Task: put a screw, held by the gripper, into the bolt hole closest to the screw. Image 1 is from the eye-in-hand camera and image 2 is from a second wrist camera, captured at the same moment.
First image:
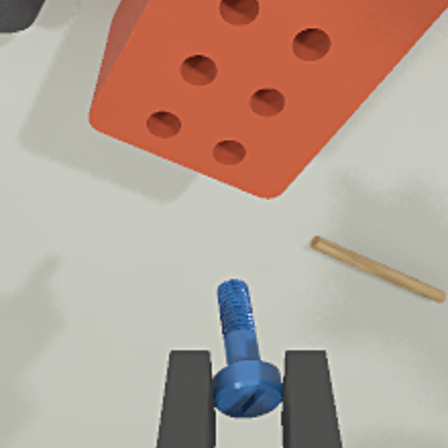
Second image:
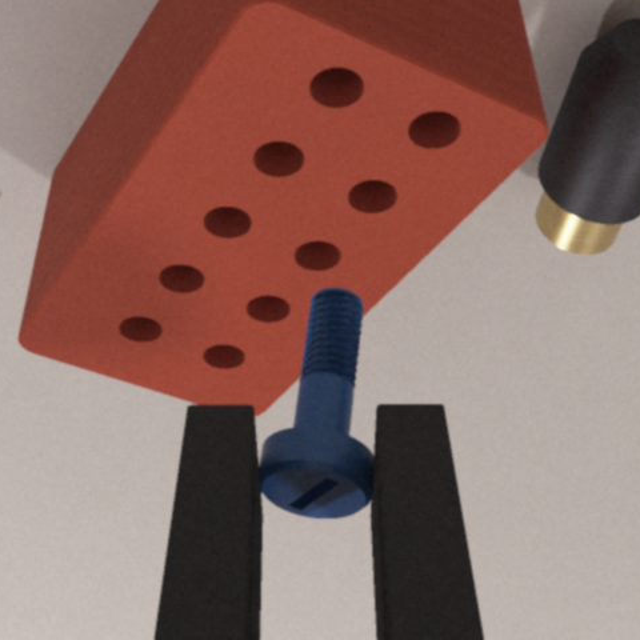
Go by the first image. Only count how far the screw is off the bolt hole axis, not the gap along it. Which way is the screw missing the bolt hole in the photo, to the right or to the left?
It's missing it to the right.
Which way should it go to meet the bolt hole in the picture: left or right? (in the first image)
Left
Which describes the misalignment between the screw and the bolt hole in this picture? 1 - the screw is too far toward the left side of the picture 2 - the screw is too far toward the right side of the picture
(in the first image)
2
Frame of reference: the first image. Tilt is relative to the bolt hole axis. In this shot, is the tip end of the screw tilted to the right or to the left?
It's tilted to the left.
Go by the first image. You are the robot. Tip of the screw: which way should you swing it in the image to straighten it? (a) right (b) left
a
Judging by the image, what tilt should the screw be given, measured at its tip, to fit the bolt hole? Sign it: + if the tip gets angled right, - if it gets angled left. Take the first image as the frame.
7.3°
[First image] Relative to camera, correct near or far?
Near
